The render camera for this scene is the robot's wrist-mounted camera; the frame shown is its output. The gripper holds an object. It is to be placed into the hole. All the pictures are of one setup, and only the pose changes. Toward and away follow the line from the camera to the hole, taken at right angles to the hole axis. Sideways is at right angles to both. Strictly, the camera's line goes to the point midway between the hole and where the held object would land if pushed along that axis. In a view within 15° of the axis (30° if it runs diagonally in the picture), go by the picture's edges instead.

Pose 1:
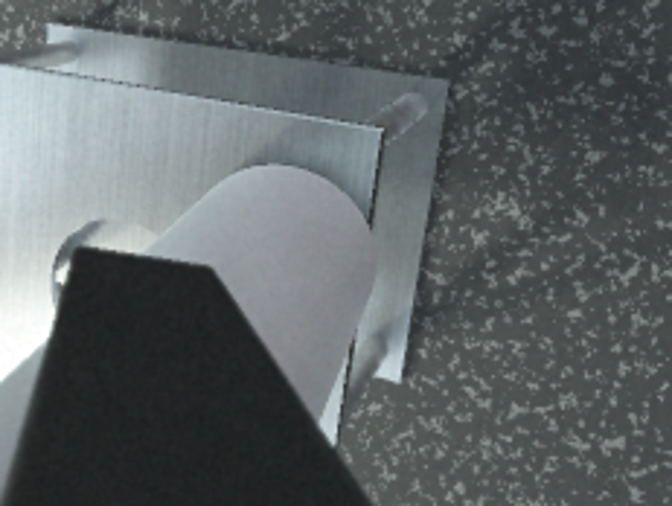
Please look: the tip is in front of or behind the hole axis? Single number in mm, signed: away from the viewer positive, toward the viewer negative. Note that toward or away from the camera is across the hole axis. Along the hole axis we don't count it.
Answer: -27.3

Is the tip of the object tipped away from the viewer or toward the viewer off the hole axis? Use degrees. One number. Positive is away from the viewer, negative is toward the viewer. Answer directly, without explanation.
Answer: +2.8

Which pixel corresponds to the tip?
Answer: (279, 255)

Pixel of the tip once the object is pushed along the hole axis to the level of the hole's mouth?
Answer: (283, 251)

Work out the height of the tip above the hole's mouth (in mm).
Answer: 1.8 mm

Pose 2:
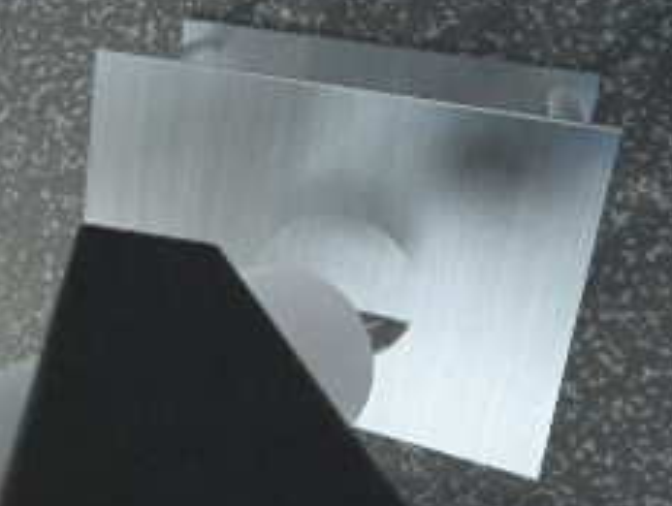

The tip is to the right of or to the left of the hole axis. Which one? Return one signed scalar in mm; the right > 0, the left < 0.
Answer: -2.6

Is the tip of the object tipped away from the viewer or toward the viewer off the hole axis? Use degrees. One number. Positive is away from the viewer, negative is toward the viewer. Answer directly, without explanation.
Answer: +12.1

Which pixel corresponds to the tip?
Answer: (278, 357)

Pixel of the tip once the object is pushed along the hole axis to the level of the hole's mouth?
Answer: (319, 283)

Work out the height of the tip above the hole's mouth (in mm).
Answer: 28.9 mm
